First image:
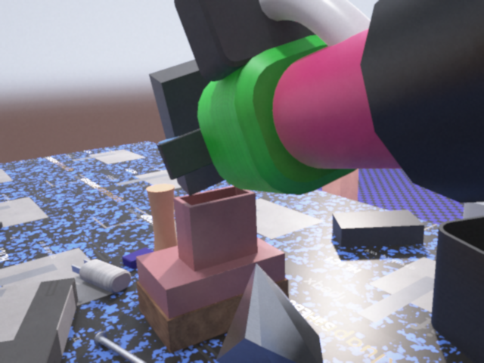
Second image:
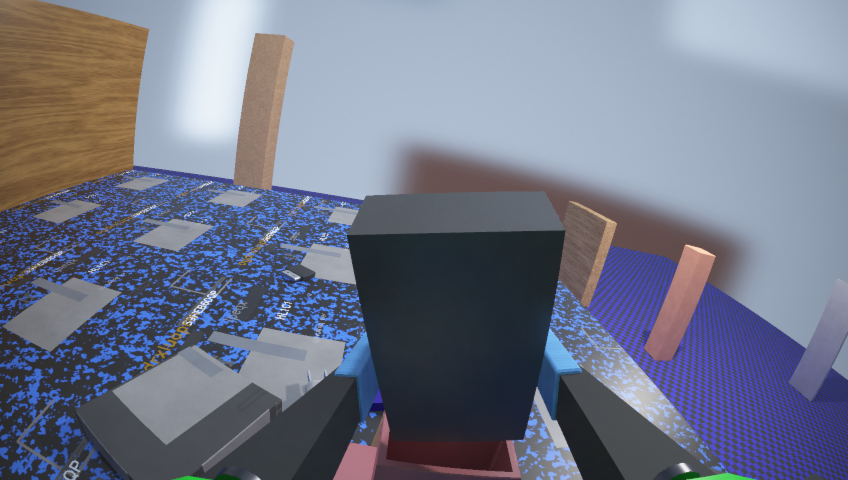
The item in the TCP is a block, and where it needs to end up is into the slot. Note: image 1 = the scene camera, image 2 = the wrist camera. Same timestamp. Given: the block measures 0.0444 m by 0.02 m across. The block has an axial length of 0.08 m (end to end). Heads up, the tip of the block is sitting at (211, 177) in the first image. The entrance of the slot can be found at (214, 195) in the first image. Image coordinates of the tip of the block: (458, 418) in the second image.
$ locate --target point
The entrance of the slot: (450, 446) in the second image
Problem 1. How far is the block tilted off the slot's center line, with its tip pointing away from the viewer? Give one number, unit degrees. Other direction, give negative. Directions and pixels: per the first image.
18
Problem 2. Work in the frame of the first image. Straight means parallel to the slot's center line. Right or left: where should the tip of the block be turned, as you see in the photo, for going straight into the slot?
left
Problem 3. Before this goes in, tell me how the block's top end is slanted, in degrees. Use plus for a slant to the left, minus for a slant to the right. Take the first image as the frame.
+7°
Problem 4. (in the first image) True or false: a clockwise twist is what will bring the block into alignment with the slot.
False
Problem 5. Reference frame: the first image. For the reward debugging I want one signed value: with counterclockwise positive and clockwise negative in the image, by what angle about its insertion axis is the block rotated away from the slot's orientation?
-2°
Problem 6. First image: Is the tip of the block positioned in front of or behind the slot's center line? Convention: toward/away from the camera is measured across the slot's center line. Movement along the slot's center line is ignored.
behind
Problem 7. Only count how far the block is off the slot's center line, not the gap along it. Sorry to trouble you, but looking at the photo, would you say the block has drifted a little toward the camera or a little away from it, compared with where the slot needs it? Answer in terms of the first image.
away
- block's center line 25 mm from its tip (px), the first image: (205, 146)
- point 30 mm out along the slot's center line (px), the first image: (212, 153)
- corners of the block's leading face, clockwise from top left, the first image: (177, 183), (232, 160), (246, 171), (189, 196)
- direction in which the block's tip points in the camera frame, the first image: [0.14, 0.82, 0.56]
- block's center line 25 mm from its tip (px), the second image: (458, 374)
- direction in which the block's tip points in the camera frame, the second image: [0.05, 0.86, 0.50]
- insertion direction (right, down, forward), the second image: [-0.20, 0.94, 0.29]
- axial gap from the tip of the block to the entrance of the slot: 12.6 mm
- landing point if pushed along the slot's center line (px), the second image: (449, 441)
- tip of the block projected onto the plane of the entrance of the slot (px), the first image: (212, 194)
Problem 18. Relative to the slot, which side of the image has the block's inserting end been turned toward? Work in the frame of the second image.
Right
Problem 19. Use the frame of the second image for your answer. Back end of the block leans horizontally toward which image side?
Left
